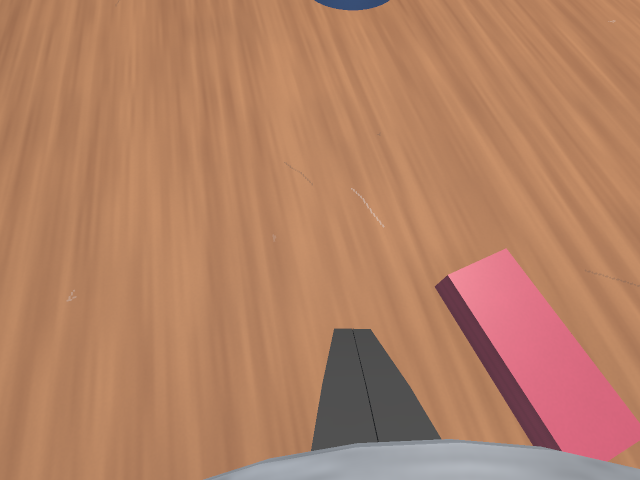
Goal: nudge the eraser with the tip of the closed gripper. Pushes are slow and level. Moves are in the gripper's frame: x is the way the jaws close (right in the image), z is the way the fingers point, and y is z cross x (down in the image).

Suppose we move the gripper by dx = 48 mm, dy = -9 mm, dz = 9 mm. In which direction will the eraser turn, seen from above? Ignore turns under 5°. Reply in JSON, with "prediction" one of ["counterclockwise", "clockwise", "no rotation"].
{"prediction": "clockwise"}
